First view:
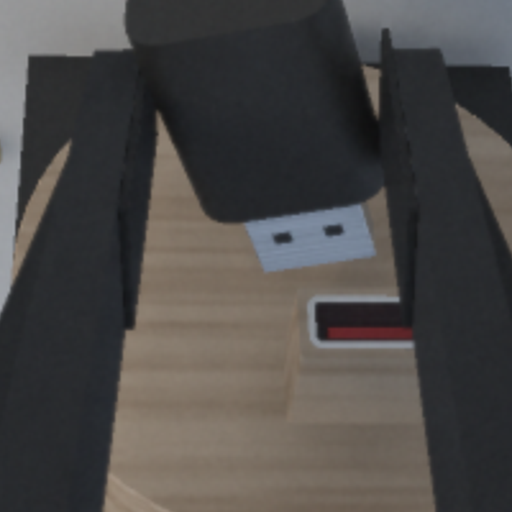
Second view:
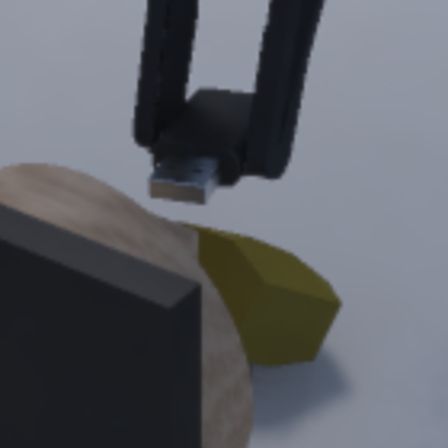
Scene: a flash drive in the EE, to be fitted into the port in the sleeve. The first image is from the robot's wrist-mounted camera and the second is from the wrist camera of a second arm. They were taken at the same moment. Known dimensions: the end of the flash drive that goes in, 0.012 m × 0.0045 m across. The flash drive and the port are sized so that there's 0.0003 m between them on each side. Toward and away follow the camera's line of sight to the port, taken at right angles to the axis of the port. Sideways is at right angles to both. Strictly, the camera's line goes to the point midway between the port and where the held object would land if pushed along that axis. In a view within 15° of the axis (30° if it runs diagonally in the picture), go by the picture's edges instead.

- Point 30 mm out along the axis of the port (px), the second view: (252, 171)
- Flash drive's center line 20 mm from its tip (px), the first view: (275, 129)
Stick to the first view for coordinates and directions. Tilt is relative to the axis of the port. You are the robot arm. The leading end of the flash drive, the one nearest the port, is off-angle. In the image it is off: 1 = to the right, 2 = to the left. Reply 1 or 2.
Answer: 1
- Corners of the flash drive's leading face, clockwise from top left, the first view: (262, 238), (373, 221), (376, 257), (263, 274)
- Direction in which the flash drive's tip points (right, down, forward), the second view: [-0.24, 0.50, -0.83]
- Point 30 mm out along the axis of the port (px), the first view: (414, 161)
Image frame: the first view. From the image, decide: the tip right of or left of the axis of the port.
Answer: Left
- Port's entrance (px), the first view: (371, 322)
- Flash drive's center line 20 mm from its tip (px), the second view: (206, 147)
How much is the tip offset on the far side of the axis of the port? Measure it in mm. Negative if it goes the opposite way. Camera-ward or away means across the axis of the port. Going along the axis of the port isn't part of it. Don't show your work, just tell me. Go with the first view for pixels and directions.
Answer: -2.0
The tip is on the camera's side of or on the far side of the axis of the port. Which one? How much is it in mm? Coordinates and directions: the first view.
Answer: 2.0 mm to the camera's side
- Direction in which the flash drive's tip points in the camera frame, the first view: [0.23, 0.65, 0.72]
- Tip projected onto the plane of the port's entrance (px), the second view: (130, 225)
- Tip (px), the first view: (318, 247)
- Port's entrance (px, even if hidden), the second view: (162, 237)
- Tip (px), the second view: (176, 192)
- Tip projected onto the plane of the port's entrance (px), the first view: (303, 321)
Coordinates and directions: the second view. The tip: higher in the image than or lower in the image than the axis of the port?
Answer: Higher
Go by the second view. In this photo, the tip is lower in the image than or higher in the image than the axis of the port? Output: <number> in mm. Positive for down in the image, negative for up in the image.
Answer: -5.4
